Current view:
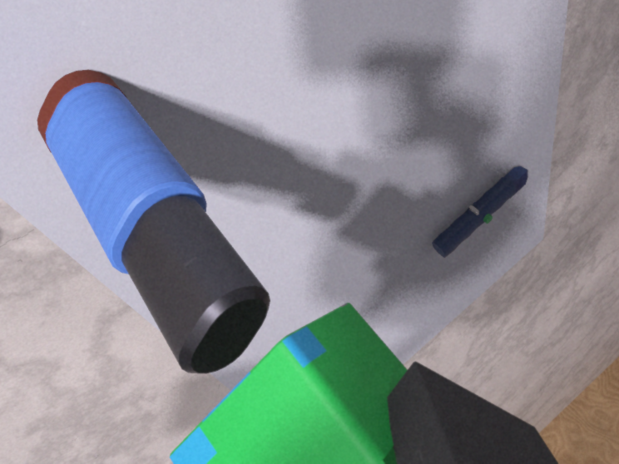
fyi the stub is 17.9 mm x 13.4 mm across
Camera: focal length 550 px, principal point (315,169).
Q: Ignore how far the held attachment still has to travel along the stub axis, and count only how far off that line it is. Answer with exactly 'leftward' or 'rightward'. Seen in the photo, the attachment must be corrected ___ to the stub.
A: leftward
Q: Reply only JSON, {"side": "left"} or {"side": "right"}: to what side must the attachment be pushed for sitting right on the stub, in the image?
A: {"side": "left"}
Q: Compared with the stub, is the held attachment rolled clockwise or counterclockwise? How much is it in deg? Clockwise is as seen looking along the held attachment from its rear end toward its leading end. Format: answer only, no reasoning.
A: 0 deg
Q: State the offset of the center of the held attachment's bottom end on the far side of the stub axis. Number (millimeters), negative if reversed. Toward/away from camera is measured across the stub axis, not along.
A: 2
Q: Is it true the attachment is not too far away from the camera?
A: No
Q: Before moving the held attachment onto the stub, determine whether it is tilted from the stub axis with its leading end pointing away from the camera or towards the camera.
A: Towards
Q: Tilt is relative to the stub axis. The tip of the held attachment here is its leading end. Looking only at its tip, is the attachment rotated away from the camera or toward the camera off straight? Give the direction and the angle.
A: Toward the camera, 20°
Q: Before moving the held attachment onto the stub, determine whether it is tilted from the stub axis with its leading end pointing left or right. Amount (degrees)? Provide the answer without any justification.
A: Left, 3 deg
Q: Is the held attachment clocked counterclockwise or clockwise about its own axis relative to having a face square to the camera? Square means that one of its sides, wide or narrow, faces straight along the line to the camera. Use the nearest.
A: Counterclockwise
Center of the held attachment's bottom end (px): (264,373)
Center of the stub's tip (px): (230,336)
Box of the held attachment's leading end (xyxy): [163, 299, 351, 459]
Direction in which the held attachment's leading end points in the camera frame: [-0.64, -0.69, 0.32]
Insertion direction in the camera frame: [-0.57, -0.53, 0.63]
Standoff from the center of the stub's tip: 8 mm
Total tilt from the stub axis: 20 deg
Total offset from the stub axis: 2 mm
